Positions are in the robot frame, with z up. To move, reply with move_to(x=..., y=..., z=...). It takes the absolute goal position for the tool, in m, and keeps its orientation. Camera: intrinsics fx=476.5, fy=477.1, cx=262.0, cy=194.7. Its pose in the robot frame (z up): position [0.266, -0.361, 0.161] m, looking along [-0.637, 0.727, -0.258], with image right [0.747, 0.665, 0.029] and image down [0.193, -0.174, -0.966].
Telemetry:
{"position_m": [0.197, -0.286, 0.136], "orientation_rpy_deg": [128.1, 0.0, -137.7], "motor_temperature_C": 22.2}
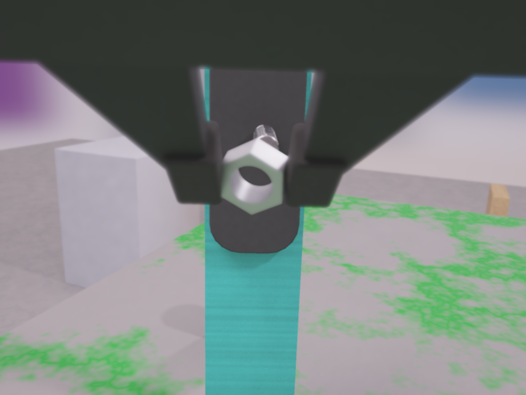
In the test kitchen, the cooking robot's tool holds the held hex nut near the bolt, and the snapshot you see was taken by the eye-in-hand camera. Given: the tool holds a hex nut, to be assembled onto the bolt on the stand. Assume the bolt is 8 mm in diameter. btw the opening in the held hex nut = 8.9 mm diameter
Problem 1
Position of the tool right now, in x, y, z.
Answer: [0.197, -0.286, 0.136]
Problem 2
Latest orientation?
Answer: [128.1, 0.0, -137.7]
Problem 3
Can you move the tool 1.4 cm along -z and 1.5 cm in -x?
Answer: move_to(x=0.182, y=-0.286, z=0.122)
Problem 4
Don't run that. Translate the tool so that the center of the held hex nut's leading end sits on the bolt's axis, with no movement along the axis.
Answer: move_to(x=0.199, y=-0.284, z=0.133)
